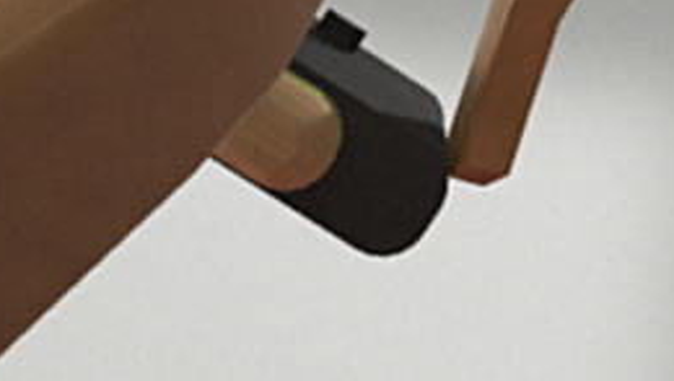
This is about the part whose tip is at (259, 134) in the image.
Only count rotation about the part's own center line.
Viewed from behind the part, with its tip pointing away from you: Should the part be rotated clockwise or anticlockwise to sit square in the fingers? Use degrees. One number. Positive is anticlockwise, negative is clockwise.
-16
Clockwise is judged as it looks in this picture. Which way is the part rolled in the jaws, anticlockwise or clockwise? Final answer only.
Clockwise
